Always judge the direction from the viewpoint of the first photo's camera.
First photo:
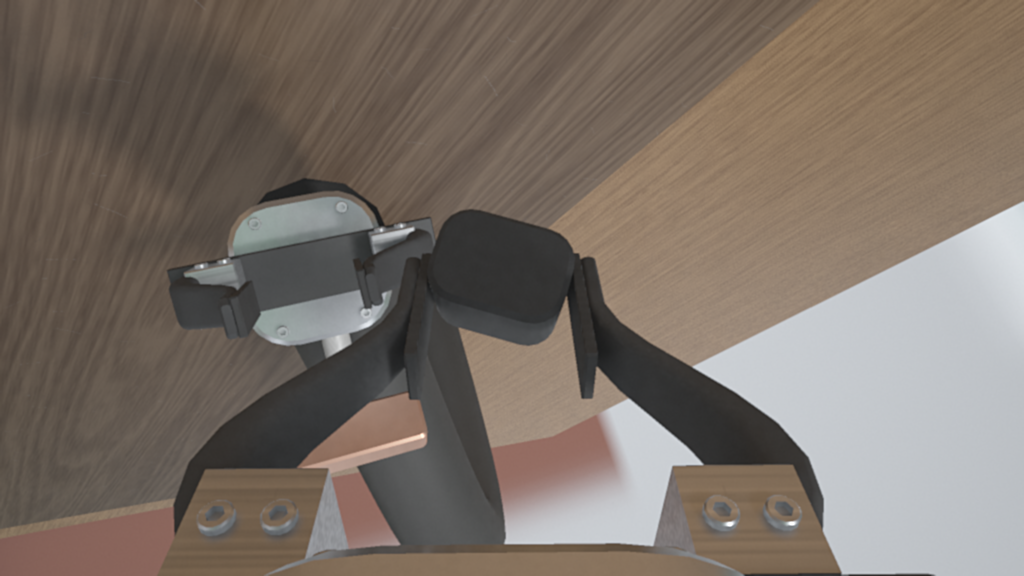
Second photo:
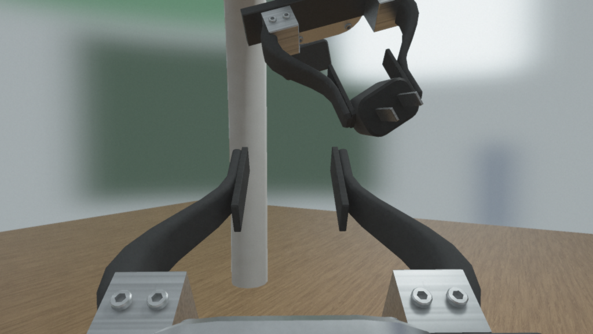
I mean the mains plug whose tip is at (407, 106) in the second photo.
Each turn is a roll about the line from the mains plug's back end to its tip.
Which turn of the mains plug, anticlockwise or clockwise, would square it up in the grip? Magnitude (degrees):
anticlockwise, 16°
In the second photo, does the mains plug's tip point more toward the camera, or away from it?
toward
